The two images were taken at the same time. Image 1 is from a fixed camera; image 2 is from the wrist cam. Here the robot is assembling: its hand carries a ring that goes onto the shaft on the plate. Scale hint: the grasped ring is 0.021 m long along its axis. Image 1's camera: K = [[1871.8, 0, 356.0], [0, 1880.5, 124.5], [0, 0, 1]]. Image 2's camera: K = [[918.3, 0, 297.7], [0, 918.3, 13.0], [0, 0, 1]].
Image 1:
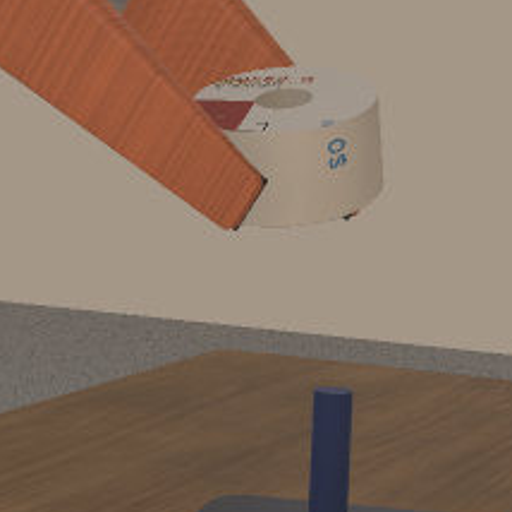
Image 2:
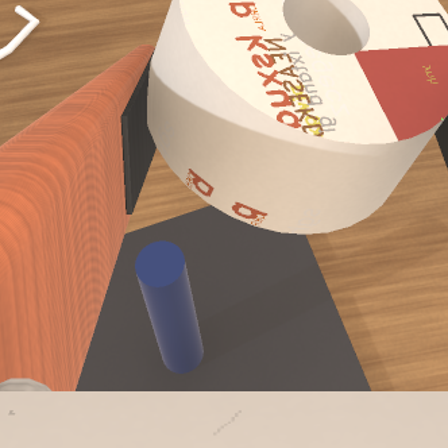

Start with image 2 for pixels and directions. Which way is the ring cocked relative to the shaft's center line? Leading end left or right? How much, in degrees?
Left, 20 degrees
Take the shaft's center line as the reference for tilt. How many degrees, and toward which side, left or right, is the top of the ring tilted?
20 degrees, right
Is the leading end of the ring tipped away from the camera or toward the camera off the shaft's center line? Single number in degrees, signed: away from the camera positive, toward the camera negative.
-1
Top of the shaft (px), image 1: (333, 390)
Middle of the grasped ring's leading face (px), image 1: (291, 189)
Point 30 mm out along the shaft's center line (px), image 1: (339, 258)
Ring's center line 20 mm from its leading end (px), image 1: (284, 102)
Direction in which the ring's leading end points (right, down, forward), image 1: [0.06, 0.93, 0.36]
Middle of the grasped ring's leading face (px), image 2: (277, 114)
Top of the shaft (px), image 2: (159, 263)
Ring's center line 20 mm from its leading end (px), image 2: (324, 24)
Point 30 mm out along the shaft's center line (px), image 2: (138, 180)
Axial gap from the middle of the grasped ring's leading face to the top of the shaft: 46.6 mm
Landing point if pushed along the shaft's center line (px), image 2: (281, 257)
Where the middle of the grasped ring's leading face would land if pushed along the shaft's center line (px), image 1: (281, 404)
